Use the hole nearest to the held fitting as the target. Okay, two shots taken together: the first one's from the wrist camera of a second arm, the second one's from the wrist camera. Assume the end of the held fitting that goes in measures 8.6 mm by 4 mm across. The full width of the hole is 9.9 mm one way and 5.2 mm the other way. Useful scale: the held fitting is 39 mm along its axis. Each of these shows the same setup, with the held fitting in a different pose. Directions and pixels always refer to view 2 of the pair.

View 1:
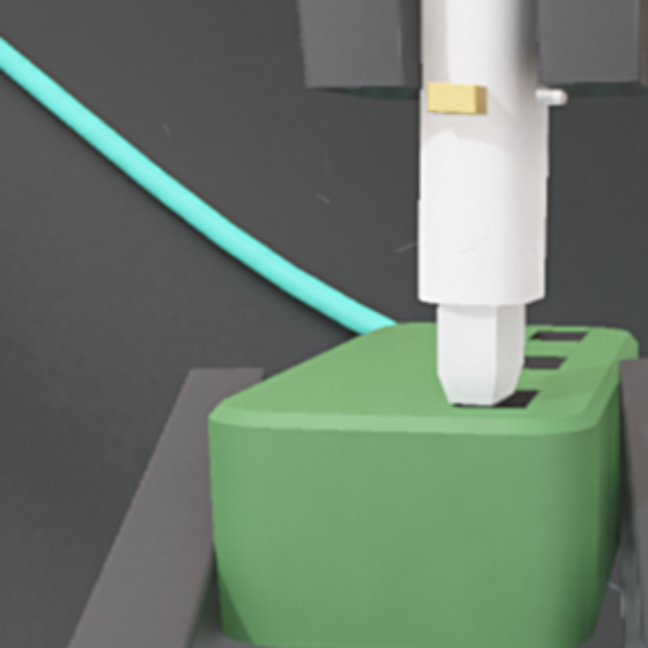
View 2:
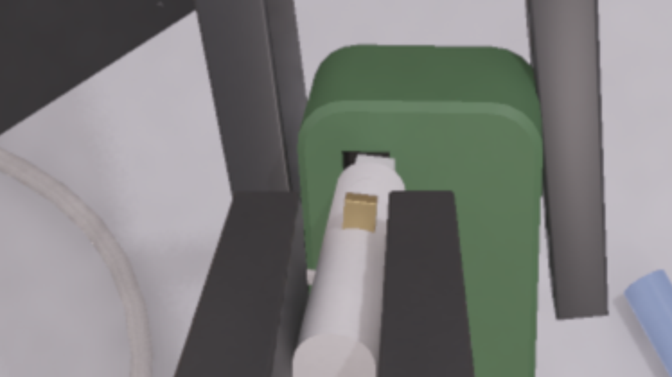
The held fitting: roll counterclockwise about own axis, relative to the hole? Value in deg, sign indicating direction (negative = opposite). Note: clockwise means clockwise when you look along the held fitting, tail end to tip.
-6
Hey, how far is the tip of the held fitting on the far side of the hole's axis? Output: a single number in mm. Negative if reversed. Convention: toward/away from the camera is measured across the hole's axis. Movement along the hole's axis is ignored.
-1.3
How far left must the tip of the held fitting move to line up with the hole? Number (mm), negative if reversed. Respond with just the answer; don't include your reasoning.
0.7
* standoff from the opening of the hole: 0.2 mm

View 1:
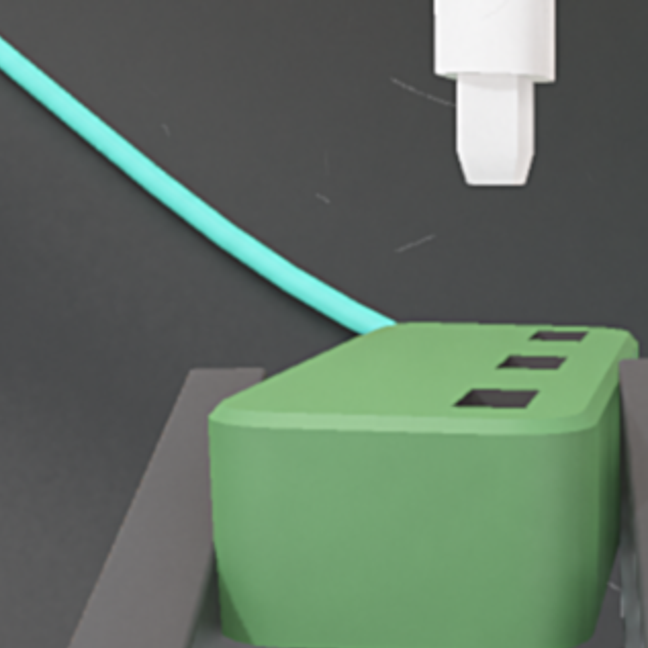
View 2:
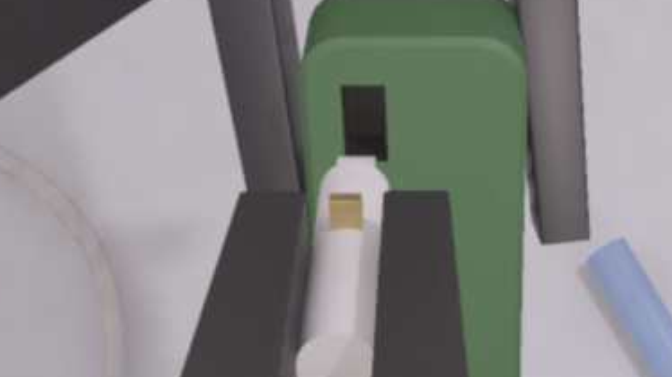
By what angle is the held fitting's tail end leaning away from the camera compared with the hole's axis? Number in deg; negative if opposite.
0
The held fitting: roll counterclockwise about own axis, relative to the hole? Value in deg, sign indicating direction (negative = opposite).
0
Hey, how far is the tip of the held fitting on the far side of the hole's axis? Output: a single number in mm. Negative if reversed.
0.0
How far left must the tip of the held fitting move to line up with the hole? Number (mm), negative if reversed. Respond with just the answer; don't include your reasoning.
0.0
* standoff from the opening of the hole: 15.0 mm

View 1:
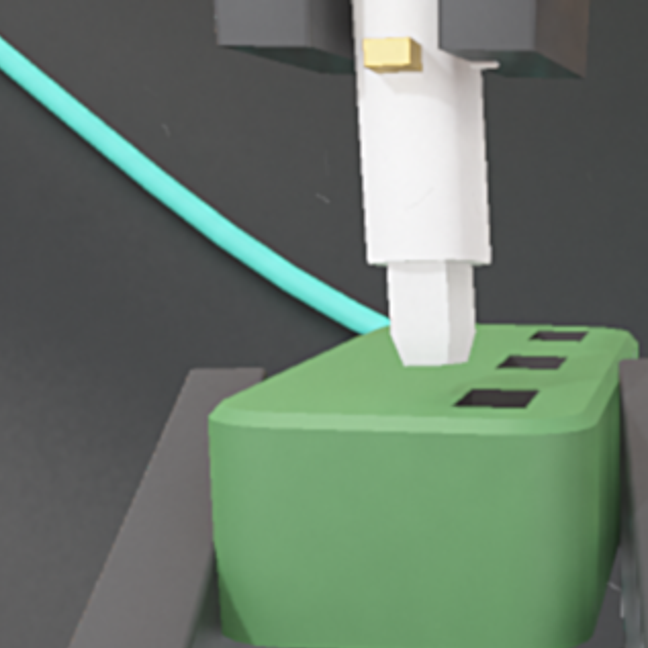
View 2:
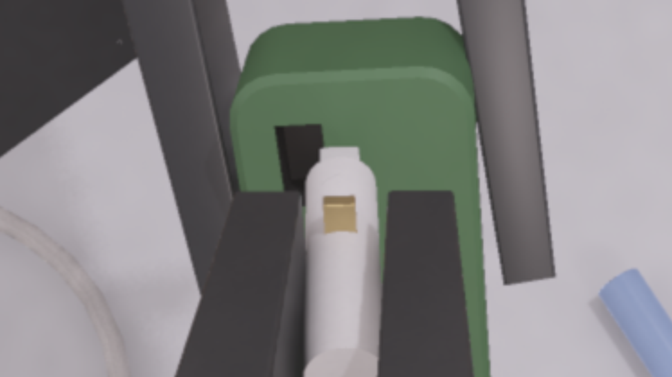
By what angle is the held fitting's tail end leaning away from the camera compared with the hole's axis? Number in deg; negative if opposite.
4
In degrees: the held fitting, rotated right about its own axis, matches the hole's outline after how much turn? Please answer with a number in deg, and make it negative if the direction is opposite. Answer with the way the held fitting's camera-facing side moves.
-3
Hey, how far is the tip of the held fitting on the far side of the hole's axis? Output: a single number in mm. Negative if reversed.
-1.1
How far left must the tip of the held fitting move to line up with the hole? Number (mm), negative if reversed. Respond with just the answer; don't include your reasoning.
4.2
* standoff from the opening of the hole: 2.4 mm

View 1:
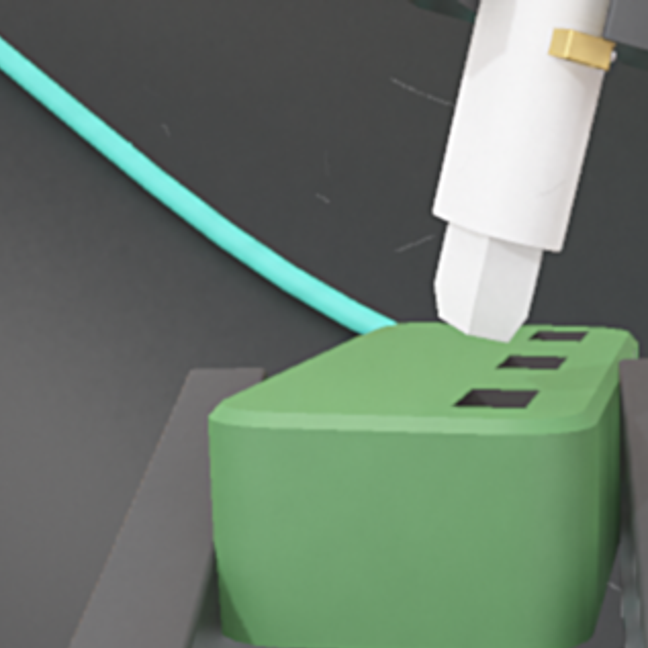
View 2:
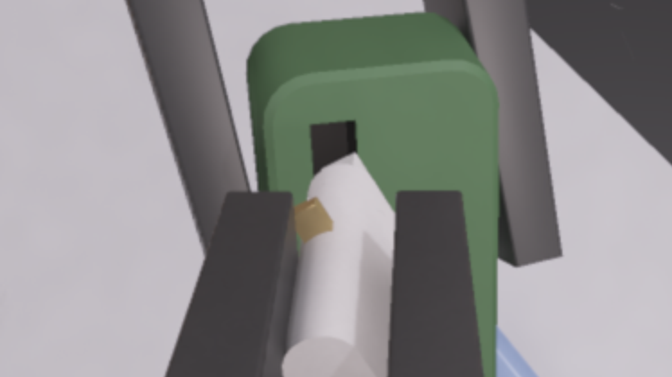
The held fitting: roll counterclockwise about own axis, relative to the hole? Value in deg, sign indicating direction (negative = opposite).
27
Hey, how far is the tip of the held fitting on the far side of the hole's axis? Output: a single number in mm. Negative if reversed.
0.9
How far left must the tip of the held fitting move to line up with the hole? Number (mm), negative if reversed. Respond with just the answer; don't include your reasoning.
1.6
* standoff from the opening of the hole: 4.8 mm

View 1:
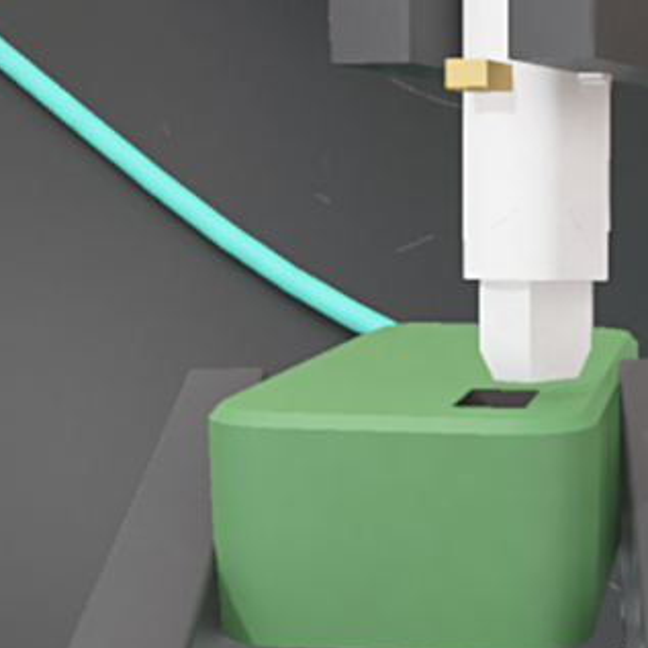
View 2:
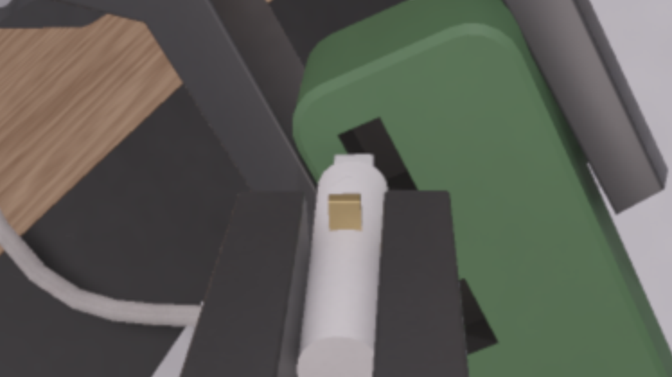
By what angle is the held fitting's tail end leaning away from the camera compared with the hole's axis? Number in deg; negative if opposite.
2
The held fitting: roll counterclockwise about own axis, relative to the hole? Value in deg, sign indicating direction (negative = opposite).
-25
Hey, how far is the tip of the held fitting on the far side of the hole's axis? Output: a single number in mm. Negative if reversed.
1.8
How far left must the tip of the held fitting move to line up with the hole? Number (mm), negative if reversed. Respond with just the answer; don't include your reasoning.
-2.1
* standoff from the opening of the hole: 1.4 mm
